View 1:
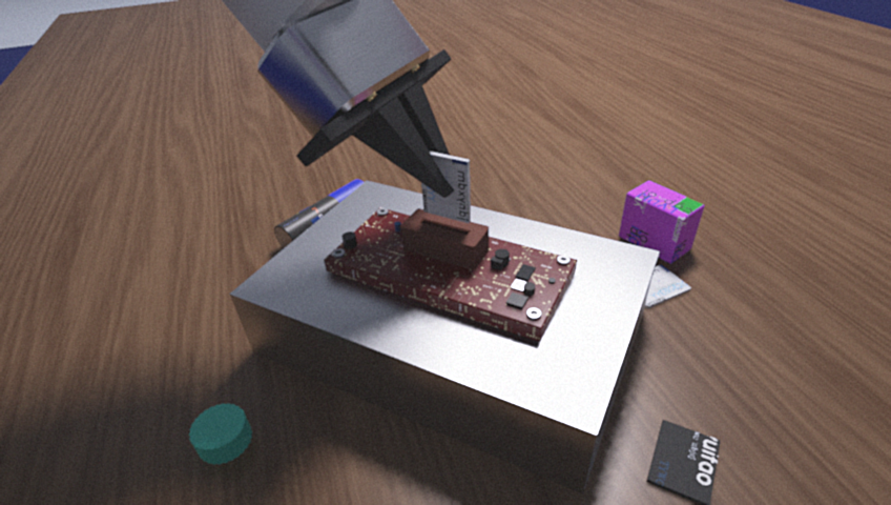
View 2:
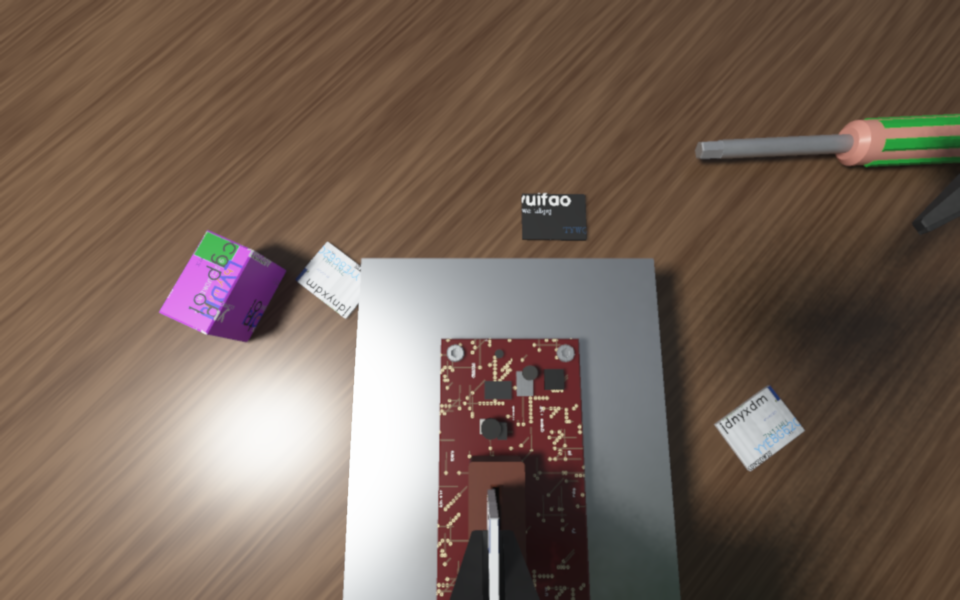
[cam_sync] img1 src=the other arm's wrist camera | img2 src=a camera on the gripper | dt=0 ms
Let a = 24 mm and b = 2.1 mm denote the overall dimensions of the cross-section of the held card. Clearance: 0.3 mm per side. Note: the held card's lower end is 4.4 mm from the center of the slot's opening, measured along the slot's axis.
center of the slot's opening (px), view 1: [444, 226]
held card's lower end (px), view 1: [446, 216]
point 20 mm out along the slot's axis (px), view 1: [442, 190]
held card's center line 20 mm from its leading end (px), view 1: [444, 179]
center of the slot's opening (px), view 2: [497, 529]
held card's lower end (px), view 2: [490, 532]
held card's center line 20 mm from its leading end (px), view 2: [492, 556]
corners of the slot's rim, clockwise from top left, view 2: [492, 486], [501, 486], [502, 573], [492, 573]
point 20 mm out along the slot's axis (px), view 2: [499, 552]
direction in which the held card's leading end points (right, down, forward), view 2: [0.00, 0.20, 0.98]
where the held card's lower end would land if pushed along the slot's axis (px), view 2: [490, 527]
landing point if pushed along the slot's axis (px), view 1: [447, 224]
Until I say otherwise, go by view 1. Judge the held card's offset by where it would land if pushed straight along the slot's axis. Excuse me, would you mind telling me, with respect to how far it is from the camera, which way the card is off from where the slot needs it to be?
Too far from the camera
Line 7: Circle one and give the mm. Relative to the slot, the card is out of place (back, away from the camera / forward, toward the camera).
Back, away from the camera, 1.5 mm
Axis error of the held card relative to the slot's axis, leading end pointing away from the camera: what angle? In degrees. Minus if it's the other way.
0
